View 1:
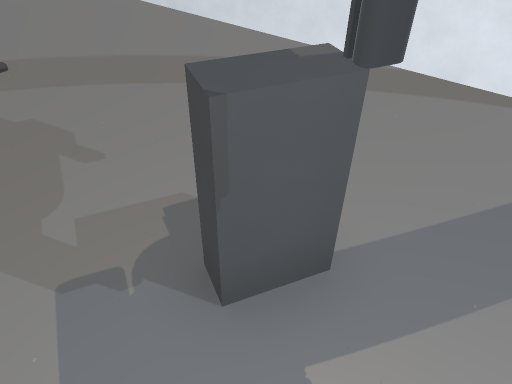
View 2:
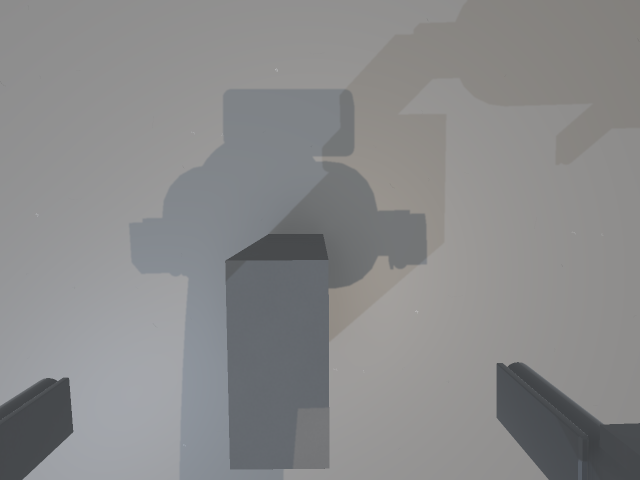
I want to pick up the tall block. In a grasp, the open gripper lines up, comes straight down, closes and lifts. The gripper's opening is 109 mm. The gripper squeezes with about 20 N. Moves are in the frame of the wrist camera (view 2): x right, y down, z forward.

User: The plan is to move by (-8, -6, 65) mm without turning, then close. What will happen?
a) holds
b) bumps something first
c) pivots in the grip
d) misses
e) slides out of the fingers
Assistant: a

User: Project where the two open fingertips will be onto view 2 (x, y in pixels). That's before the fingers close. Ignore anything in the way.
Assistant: (141, 330) and (411, 321)

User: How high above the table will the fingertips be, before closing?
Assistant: 78 mm

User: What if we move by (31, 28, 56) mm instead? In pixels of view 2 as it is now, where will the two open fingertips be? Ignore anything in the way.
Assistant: (235, 423) and (519, 413)
